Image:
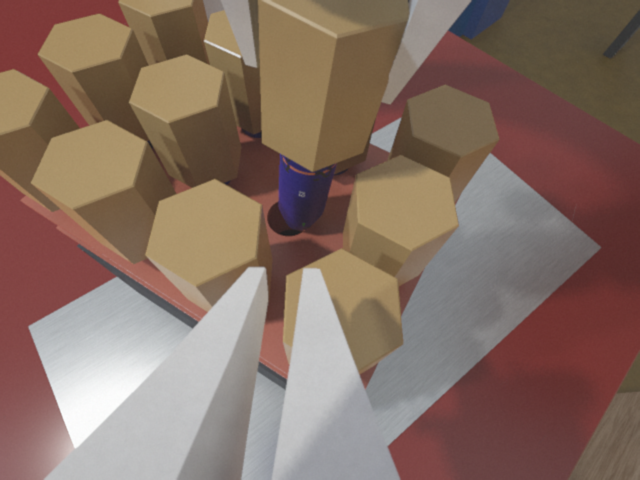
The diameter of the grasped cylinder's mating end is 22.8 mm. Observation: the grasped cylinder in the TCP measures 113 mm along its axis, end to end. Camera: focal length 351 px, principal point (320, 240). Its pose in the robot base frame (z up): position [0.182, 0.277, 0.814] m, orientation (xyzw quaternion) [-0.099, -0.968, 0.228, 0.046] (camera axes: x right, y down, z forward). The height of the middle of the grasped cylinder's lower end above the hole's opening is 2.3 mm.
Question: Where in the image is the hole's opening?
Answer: (288, 217)
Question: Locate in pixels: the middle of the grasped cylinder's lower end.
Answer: (299, 217)
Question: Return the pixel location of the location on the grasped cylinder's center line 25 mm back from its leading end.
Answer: (303, 190)
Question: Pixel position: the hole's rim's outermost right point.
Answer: (310, 216)
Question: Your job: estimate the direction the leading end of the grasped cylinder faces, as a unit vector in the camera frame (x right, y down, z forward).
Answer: [-0.13, 0.43, 0.89]
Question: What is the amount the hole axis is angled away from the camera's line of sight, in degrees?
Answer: 31
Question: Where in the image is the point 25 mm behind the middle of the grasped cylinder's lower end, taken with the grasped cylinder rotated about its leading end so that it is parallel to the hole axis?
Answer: (299, 189)
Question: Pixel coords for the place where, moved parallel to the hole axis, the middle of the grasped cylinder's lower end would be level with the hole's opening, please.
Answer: (299, 219)
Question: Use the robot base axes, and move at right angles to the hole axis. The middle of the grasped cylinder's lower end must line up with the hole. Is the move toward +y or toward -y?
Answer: -y
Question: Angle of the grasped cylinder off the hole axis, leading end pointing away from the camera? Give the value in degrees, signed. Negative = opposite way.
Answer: 1
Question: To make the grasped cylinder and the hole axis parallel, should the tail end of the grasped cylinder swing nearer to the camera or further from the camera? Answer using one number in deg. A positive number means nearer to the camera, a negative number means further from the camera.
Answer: -1
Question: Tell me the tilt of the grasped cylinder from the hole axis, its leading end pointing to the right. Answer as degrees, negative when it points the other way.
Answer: -5
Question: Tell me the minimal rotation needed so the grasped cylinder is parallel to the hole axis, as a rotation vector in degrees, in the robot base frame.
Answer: [2, 5, 0]
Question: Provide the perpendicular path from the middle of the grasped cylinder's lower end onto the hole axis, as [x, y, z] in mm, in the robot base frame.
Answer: [5.3, -2.4, 0.0]
